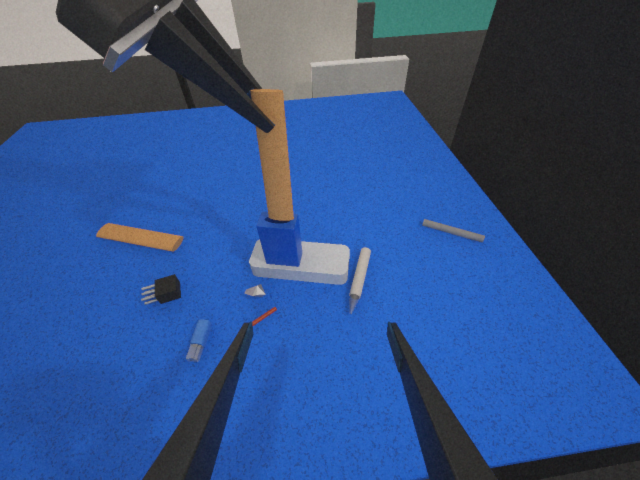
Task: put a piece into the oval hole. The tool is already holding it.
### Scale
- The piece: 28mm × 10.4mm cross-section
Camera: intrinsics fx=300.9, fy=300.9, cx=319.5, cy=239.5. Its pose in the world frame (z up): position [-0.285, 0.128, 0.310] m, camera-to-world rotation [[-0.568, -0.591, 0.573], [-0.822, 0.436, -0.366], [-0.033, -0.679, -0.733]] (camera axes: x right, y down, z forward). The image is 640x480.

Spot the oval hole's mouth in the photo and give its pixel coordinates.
(277, 219)
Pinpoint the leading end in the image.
(281, 217)
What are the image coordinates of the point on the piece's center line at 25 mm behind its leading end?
(278, 197)
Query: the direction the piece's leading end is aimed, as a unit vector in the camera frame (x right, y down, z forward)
[0.02, 0.80, 0.61]
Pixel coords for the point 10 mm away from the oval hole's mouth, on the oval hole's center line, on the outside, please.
(276, 213)
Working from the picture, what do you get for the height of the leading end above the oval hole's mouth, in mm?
3.5
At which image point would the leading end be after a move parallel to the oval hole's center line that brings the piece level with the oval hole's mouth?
(281, 220)
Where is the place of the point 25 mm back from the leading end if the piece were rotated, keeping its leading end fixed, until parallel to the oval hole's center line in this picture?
(278, 199)
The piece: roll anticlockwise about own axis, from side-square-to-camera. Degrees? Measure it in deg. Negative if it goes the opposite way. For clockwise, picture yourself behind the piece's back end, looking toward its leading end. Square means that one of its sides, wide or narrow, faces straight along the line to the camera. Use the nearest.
-19
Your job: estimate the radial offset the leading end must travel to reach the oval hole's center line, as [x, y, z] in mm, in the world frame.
[3.1, 3.5, 0.0]
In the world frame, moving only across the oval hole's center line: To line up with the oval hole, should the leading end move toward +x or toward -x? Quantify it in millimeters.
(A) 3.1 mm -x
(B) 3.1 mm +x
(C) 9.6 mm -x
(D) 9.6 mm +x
B
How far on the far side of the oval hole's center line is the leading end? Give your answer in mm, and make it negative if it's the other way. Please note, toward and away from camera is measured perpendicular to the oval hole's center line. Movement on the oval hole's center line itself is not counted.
-1.5
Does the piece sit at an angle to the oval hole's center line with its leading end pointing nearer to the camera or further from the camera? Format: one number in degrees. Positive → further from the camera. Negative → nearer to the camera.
-9
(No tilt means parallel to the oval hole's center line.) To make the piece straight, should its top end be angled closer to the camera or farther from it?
It should be angled closer to the camera.
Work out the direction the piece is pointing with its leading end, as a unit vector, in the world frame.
[-0.13, 0.11, -0.99]
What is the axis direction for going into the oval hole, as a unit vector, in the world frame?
[0.00, 0.00, -1.00]
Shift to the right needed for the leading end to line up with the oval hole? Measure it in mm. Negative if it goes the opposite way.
-4.4
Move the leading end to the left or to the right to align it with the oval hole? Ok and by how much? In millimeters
4.4 mm left
